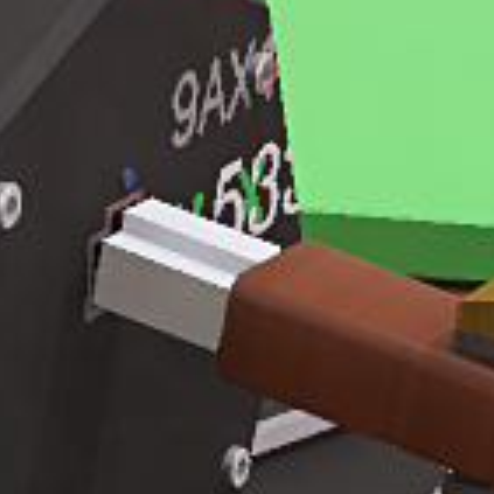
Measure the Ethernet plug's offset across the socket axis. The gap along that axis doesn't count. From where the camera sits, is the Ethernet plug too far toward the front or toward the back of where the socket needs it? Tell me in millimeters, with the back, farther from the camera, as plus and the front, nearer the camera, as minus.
-4.5 mm
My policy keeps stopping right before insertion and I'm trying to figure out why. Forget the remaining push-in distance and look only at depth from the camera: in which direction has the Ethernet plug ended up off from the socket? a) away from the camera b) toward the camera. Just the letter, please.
b
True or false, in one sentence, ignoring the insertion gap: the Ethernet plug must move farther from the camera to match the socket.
True, it must move farther from the camera.
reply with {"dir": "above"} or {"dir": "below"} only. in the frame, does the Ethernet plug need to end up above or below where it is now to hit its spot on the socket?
{"dir": "below"}
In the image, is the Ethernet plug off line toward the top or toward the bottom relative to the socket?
Toward the top
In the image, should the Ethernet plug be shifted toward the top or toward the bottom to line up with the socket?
Toward the bottom
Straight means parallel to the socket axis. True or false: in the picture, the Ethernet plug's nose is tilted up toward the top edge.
True
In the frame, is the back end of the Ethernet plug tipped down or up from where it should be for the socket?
down
